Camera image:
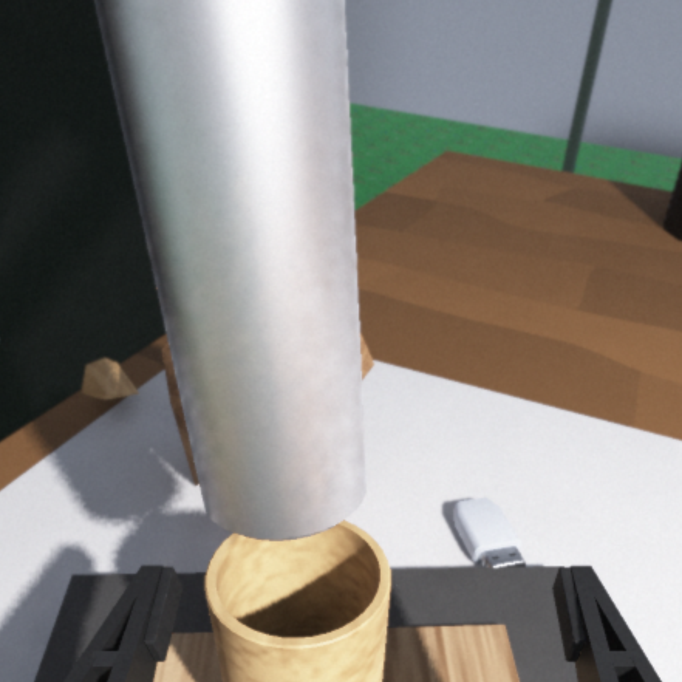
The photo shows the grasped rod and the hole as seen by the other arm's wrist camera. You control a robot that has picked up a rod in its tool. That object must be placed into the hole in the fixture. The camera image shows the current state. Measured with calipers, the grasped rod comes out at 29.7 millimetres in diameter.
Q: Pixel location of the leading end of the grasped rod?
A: [287, 499]
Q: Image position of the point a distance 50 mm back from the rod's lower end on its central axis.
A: [249, 205]
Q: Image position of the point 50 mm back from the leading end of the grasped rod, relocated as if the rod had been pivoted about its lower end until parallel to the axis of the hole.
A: [270, 218]
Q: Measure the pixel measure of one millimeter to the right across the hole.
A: 4.9
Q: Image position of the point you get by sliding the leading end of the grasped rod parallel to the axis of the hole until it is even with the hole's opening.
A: [291, 576]
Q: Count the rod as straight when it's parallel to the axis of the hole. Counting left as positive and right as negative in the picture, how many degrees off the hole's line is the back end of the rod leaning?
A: 3°
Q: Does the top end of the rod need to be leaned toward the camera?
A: Yes
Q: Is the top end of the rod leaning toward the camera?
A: No
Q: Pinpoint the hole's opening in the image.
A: [299, 572]
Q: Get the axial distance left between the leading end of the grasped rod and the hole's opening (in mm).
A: 21 mm
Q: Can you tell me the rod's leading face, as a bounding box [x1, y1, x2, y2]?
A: [216, 463, 355, 540]
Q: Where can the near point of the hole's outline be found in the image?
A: [303, 637]
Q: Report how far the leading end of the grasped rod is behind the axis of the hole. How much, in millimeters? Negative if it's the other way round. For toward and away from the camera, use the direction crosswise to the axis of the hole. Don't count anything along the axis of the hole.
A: -1
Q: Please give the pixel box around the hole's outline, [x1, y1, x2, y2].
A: [215, 517, 380, 637]
